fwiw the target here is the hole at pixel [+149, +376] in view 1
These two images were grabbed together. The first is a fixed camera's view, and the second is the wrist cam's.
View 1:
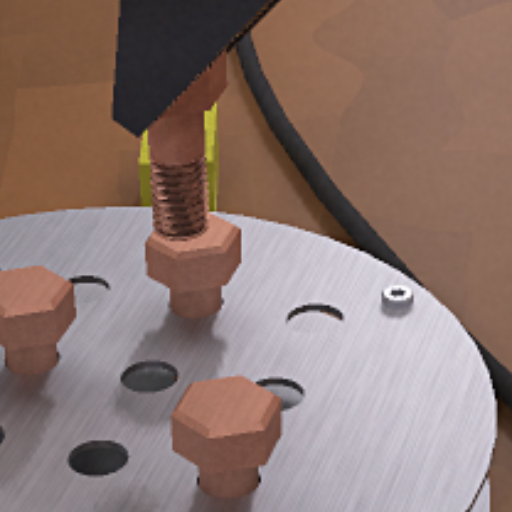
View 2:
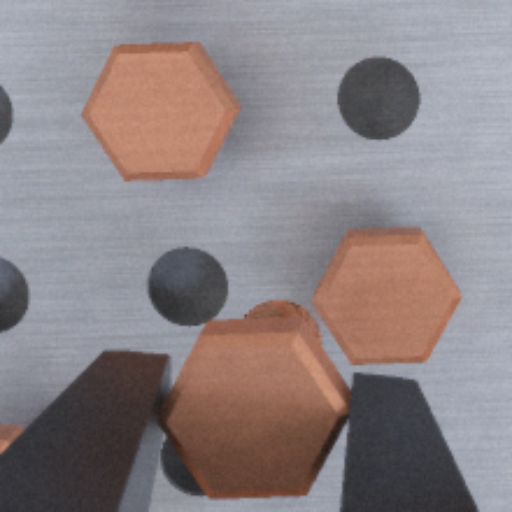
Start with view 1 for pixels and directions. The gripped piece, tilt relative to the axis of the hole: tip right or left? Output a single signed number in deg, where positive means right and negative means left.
0
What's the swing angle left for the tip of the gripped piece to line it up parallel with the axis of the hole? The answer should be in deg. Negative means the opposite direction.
0
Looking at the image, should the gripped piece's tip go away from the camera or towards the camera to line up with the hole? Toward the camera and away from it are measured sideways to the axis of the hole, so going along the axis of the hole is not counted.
Towards
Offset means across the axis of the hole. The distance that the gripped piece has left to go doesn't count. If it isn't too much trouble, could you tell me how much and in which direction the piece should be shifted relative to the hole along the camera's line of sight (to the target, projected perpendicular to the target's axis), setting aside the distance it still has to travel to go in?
14 mm toward the camera
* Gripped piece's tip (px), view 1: (181, 228)
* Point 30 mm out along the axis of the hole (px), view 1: (141, 254)
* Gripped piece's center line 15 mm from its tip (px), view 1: (177, 164)
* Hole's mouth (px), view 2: (187, 287)
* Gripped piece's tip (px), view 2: (279, 340)
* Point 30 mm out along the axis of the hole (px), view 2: (159, 326)
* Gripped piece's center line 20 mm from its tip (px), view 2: (267, 375)
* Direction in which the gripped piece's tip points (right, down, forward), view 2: [-0.02, -0.21, 0.98]
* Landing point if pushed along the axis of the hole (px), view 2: (290, 302)
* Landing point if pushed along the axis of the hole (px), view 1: (187, 339)
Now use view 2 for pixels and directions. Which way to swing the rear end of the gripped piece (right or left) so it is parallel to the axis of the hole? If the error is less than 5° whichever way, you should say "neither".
neither
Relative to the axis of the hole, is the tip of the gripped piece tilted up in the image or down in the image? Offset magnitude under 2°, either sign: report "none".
none
